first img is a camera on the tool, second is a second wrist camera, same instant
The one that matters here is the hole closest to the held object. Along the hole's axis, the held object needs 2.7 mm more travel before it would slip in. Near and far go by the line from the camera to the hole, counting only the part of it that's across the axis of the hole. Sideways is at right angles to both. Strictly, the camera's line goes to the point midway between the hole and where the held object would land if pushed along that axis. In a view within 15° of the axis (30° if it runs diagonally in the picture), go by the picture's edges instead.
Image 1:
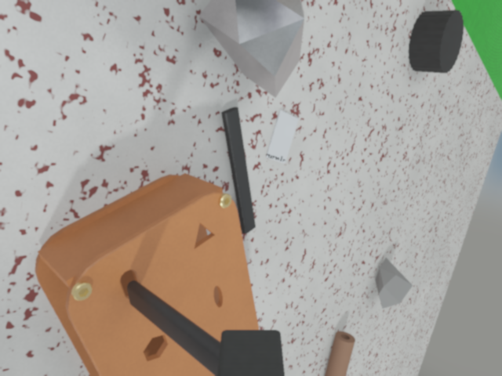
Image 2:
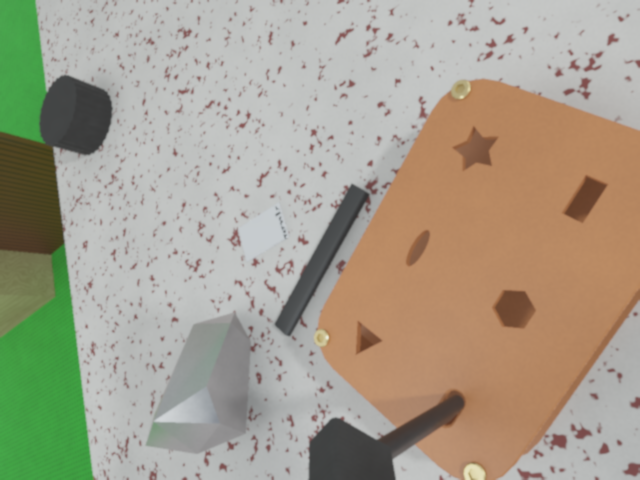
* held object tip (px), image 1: (134,293)
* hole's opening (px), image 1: (130,284)
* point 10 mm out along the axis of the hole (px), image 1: (148,299)
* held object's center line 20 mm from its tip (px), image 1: (169,321)
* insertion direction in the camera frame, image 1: [-0.71, -0.26, 0.65]
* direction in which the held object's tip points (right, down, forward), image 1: [-0.68, -0.17, 0.71]
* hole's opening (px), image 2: (449,408)
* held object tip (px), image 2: (450,408)
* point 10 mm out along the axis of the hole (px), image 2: (433,414)
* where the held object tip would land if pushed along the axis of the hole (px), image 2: (455,406)
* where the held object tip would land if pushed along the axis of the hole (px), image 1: (129,289)

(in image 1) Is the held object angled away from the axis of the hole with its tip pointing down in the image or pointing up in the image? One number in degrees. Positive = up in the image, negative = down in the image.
-1.2

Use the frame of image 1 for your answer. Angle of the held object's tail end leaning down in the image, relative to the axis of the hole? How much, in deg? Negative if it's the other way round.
-1.2

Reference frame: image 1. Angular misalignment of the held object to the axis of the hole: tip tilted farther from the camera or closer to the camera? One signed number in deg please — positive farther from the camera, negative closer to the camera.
+6.5

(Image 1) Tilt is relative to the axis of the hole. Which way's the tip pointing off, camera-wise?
Away from the camera.

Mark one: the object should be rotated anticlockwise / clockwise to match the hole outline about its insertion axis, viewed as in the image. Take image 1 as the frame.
anticlockwise
